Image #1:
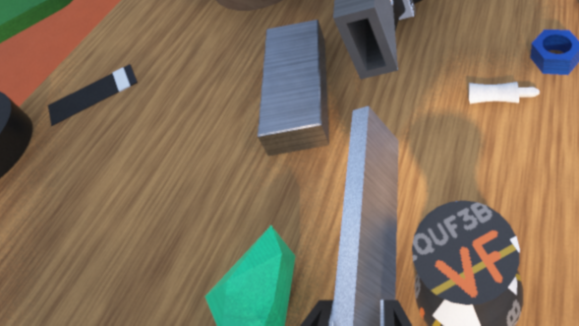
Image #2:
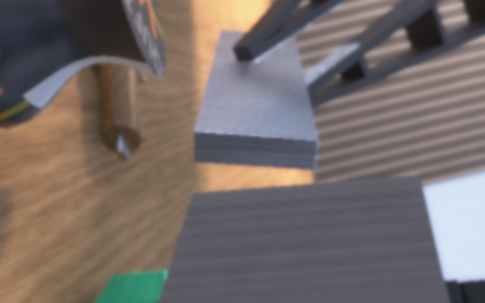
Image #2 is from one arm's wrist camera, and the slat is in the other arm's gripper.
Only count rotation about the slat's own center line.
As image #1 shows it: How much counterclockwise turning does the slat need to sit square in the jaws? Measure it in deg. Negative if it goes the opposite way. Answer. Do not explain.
-28.1
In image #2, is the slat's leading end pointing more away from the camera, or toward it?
toward
